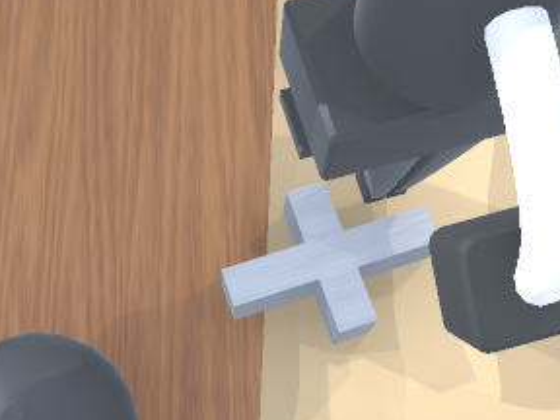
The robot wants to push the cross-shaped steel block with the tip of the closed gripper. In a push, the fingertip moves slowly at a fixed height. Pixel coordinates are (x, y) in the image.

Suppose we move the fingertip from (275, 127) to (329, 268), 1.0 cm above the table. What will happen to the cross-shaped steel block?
It slides along with almost no turn.

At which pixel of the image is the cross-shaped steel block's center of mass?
(328, 263)
